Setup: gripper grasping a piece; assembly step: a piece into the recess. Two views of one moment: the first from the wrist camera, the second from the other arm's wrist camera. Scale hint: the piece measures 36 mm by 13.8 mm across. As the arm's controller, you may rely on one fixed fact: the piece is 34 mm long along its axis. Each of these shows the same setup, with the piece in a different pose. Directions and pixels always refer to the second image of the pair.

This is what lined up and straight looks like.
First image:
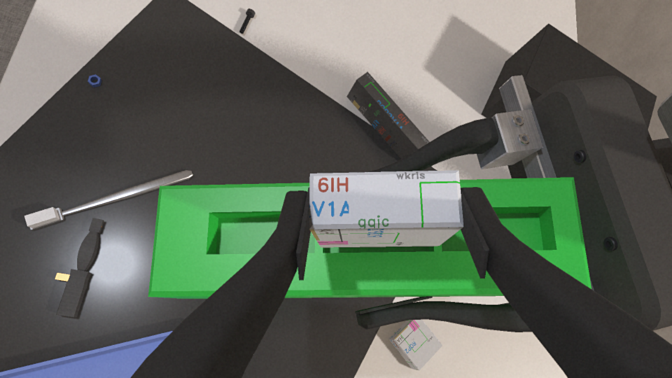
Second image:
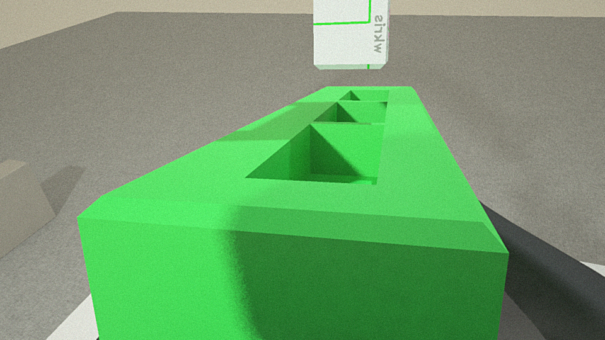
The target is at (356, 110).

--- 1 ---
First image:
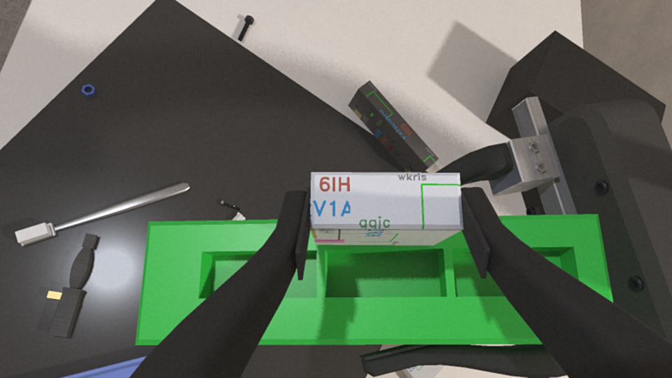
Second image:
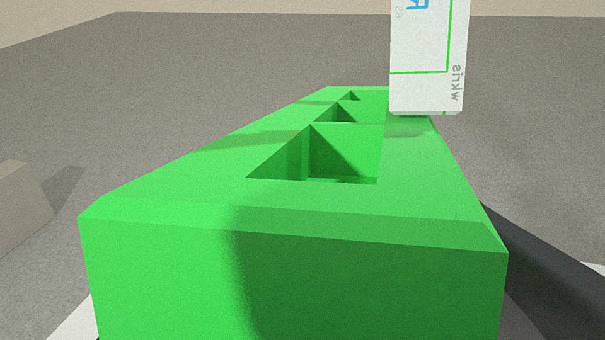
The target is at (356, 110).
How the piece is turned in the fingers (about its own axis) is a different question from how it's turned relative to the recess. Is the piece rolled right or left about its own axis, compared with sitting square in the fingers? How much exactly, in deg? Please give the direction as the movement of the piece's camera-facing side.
Left, 1°
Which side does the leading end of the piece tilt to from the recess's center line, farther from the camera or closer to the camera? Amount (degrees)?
Farther, 3°
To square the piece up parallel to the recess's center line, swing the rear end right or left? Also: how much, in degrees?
Right, 1°
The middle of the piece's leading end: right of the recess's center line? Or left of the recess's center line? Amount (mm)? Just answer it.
Right, 15.1 mm
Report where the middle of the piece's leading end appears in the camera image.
(420, 101)
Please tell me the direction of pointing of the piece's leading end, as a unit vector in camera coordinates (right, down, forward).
[0.05, 0.95, 0.31]

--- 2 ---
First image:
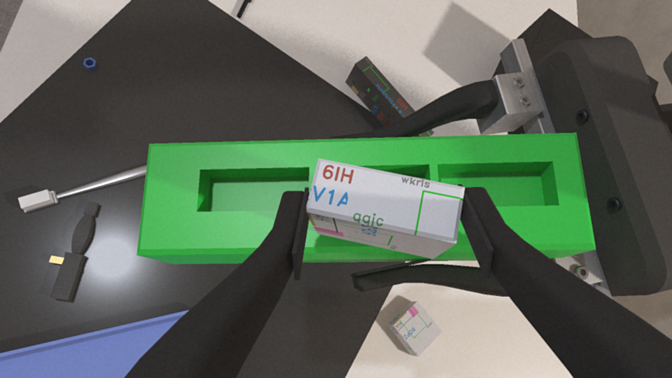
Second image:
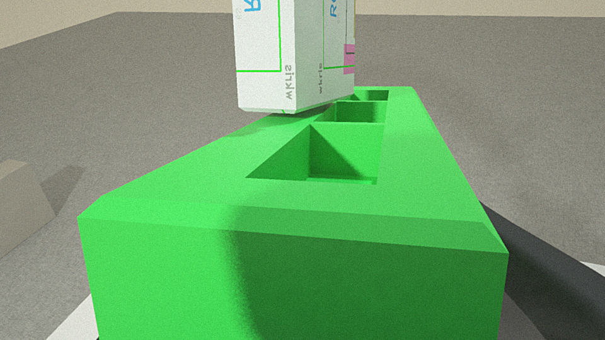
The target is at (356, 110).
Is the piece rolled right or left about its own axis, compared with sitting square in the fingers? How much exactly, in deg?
Left, 13°
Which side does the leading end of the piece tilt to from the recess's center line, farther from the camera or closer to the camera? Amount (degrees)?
0°
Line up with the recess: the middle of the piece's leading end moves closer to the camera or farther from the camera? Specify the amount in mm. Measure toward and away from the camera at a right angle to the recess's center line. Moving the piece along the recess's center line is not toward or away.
Closer, 0.8 mm
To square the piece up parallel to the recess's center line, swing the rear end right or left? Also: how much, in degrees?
0°
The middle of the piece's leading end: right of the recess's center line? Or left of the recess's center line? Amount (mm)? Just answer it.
Left, 12.8 mm
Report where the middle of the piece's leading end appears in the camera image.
(303, 103)
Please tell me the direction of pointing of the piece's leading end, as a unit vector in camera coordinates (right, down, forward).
[0.02, 0.96, 0.27]
